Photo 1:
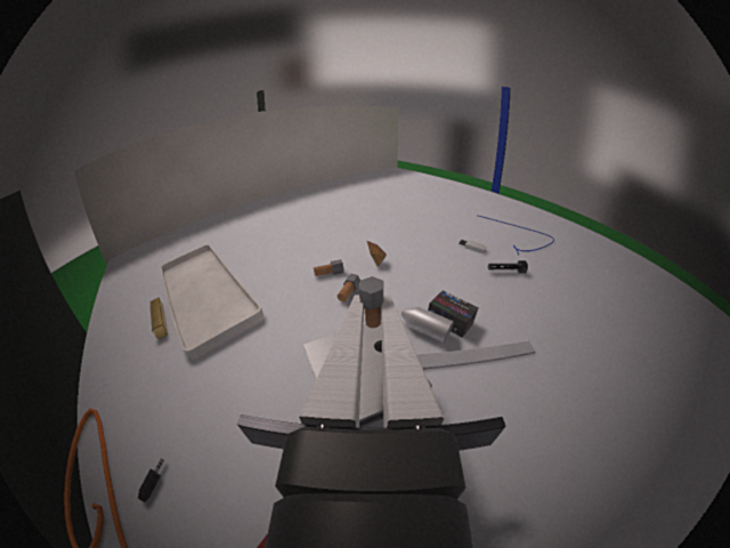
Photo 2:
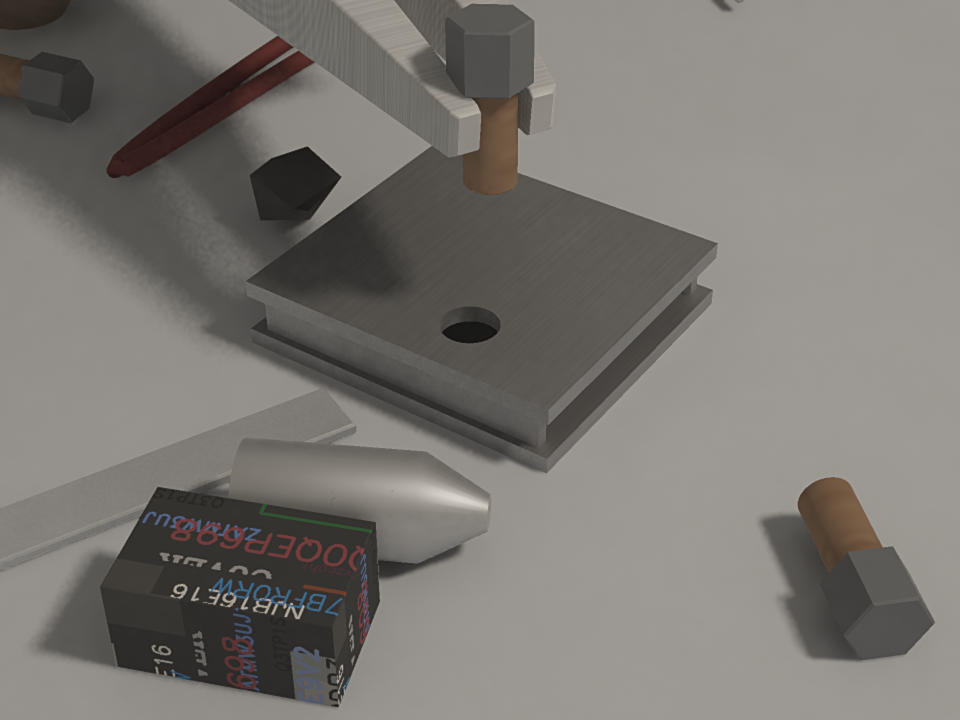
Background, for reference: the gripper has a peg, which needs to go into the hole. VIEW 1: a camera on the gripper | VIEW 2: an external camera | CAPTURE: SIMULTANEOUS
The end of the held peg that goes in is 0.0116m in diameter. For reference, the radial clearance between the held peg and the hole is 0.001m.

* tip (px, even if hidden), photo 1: (373, 322)
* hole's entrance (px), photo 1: (381, 346)
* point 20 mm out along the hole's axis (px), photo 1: (382, 329)
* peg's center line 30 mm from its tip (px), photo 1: (371, 292)
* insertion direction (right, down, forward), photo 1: [0.02, 0.83, 0.56]
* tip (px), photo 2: (490, 183)
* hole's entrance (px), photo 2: (469, 324)
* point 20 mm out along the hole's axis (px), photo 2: (469, 249)
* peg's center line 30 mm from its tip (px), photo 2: (489, 50)
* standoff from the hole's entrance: 0.032 m
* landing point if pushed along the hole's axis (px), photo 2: (490, 305)
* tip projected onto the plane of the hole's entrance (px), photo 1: (373, 350)
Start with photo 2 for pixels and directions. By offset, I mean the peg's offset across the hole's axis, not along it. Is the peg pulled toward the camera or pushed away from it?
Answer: pushed
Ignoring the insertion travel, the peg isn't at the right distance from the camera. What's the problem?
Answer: It's too far from the camera.
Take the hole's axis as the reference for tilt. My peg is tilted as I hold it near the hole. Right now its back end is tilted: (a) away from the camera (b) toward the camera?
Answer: a
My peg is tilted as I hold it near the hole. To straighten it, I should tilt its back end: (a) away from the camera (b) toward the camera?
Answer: b
